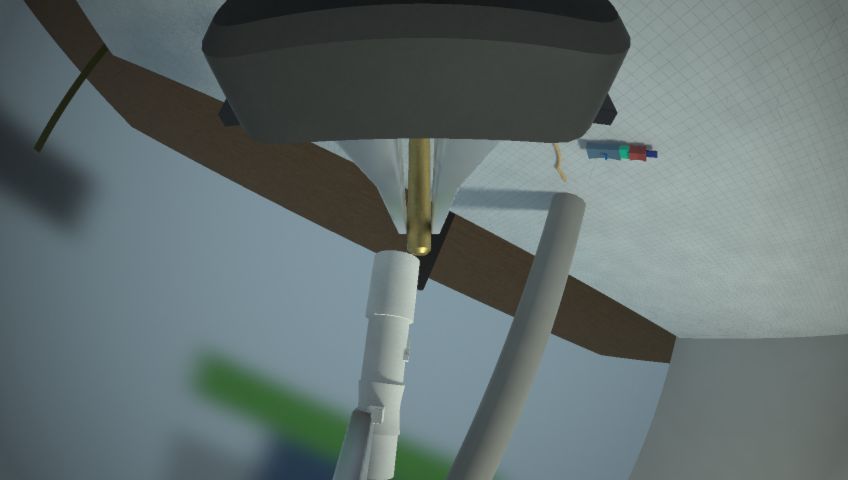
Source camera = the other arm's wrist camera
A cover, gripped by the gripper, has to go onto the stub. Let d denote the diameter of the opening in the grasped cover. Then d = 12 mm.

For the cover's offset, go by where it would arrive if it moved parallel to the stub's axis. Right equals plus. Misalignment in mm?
-9.3 mm
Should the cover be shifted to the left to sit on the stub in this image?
No
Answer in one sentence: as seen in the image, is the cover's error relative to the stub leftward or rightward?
Its error is leftward.
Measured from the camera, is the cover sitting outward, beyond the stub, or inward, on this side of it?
Inward
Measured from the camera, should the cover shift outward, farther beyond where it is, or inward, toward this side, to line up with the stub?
Outward
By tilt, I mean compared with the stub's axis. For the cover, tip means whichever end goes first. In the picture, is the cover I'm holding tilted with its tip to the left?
No
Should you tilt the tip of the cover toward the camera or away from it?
toward
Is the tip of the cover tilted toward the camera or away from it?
away
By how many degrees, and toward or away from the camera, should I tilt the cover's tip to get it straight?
10 degrees, toward the camera.
